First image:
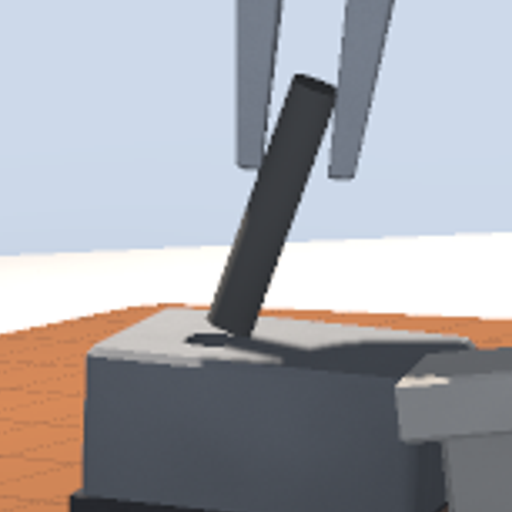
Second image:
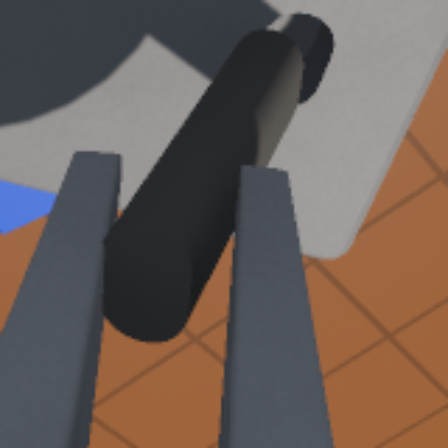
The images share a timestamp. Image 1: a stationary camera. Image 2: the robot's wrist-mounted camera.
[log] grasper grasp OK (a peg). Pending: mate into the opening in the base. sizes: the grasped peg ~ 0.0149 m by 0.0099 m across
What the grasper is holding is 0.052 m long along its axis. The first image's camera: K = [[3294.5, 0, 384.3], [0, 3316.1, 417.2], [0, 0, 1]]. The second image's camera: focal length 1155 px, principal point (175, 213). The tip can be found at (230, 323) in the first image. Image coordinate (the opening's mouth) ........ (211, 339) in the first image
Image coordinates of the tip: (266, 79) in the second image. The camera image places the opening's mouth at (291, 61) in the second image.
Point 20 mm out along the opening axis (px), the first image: (215, 242)
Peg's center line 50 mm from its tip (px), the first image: (312, 94)
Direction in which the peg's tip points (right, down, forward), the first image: [-0.34, 0.90, 0.25]
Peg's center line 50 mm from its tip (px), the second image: (150, 273)
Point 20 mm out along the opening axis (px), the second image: (301, 137)
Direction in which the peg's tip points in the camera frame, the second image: [0.30, -0.50, 0.81]
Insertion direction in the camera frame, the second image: [0.02, -0.59, 0.81]
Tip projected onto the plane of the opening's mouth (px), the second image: (265, 67)
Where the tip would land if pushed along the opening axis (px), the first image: (229, 339)
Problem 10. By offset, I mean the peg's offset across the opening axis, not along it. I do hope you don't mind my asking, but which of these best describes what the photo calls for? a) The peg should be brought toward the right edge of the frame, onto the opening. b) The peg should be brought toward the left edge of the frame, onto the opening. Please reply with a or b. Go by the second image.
a
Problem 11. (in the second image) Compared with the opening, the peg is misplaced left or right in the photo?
Left
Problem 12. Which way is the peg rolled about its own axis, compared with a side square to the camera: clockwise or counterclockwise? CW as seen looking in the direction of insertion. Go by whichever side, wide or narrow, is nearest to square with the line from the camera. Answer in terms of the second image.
Counterclockwise
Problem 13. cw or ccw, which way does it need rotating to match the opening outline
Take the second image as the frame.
cw
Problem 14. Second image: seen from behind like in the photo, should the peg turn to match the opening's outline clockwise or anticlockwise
clockwise
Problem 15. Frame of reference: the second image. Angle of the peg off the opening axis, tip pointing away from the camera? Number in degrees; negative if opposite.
7
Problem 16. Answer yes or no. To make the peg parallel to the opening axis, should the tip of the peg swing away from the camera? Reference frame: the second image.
No
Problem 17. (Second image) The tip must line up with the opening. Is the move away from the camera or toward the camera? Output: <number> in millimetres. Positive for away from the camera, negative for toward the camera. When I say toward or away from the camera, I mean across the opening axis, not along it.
-0.4
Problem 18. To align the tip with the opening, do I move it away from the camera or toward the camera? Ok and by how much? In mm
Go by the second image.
Toward, 0.4 mm
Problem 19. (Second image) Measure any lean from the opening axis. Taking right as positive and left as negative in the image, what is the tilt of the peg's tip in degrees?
16°
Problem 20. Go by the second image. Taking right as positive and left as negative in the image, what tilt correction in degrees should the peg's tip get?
-16°
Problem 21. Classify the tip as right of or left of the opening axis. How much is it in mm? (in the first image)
Right, 3.6 mm
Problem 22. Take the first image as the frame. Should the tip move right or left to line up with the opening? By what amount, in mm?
Left, 3.6 mm
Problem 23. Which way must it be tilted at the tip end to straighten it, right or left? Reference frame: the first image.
right
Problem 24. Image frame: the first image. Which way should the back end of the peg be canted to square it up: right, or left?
It should be canted left.
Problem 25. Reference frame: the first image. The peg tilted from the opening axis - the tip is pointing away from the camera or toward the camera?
Away
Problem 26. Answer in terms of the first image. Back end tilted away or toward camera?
toward
